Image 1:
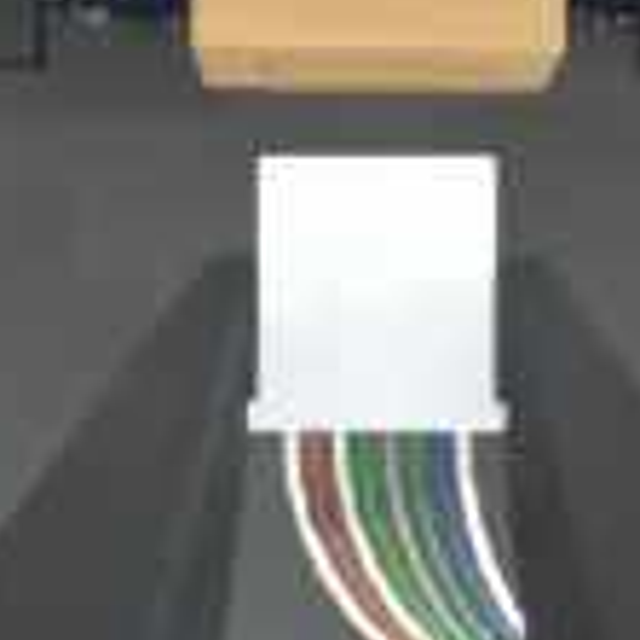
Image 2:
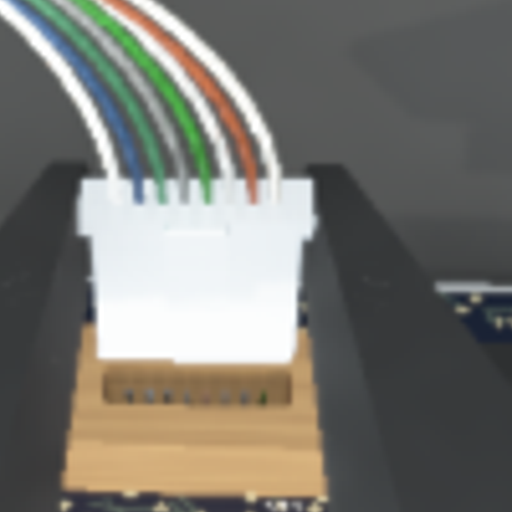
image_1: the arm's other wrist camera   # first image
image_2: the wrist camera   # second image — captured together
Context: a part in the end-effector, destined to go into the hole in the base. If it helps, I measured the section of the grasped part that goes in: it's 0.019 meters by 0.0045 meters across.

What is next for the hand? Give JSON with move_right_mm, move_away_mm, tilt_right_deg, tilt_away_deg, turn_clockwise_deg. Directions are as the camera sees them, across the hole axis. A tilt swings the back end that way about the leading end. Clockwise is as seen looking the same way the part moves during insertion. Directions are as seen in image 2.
{"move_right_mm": 0.0, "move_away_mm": 0.0, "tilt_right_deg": 0, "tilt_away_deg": 0, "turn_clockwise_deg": 2}
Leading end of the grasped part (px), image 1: [376, 161]
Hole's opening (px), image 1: [376, 69]
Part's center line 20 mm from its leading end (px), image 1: [376, 407]
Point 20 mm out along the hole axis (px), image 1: [376, 311]
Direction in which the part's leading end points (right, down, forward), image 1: [0.00, -0.99, 0.10]
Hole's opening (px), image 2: [196, 385]
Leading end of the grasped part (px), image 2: [196, 342]
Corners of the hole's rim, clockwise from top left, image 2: [104, 362], [290, 367], [290, 408], [101, 403]
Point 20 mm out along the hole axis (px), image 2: [196, 266]
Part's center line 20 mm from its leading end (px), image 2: [196, 213]
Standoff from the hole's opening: 7.8 mm
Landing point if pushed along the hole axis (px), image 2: [196, 385]
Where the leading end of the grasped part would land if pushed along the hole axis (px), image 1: [376, 69]
